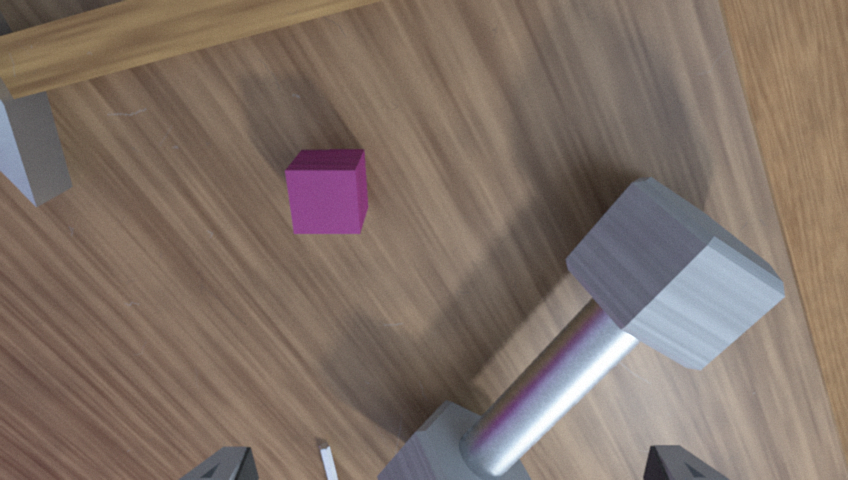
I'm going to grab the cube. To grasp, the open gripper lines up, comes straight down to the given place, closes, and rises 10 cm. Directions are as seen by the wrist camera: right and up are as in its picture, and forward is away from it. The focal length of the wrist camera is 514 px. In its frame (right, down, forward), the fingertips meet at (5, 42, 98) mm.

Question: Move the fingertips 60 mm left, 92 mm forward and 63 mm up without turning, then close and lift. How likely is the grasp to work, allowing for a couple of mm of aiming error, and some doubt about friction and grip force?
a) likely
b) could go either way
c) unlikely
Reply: a
